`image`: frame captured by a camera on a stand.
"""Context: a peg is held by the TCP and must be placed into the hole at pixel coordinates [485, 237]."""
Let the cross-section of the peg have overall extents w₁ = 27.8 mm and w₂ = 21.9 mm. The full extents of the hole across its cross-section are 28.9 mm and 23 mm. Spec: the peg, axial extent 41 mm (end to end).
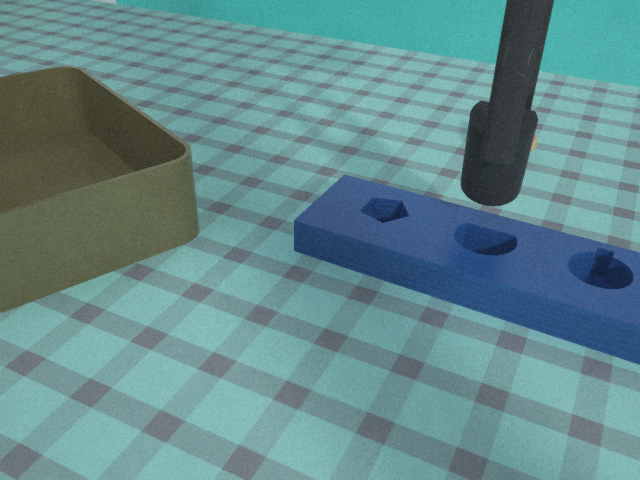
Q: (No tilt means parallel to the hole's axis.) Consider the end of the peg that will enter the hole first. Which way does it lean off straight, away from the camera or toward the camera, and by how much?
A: Away from the camera, 19°

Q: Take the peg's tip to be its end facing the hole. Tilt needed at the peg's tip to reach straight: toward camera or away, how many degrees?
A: Toward, 19°

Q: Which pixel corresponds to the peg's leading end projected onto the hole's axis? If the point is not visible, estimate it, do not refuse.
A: x=492, y=202

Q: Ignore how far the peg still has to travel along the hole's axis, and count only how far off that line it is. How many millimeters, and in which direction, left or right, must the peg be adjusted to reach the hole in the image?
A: 2.4 mm, right

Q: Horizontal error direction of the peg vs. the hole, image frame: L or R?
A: L

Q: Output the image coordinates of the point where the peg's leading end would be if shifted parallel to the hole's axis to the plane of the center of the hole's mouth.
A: x=483, y=217

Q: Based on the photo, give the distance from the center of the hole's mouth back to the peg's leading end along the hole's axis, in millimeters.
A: 18.7 mm

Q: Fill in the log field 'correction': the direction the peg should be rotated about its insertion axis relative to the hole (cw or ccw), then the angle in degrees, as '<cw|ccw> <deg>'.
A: cw 5

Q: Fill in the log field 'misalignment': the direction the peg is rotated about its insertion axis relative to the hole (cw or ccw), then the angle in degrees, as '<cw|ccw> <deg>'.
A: ccw 5

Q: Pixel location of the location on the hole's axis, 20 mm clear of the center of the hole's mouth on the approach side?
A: x=492, y=200

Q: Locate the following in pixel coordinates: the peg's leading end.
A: x=490, y=184

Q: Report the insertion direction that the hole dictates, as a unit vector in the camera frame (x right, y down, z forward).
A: [-0.02, 0.83, 0.56]

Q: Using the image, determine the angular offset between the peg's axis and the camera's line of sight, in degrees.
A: 44°

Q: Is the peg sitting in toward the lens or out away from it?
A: out

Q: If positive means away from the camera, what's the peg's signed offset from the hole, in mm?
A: +17.6 mm
